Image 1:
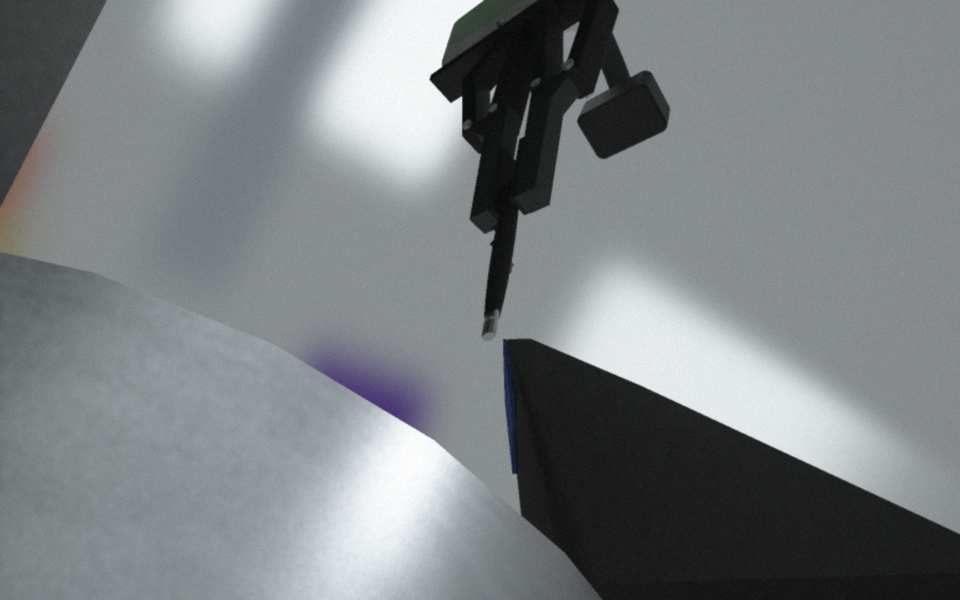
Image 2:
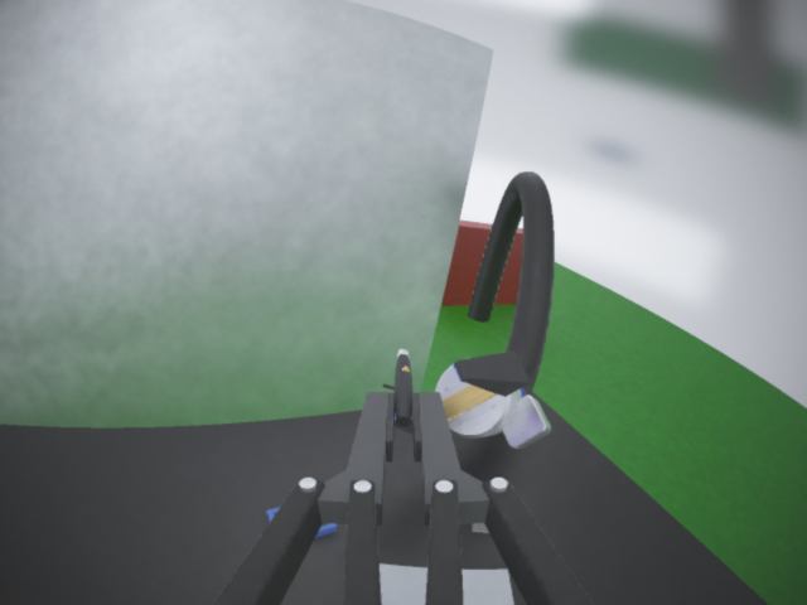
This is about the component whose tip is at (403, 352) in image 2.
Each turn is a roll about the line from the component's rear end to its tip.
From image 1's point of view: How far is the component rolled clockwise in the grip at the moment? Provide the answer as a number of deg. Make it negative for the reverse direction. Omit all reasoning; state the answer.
-18

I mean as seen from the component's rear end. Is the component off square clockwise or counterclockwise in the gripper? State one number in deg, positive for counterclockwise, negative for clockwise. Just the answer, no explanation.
-18

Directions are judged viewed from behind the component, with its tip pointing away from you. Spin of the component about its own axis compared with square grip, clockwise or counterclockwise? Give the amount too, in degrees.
18° clockwise
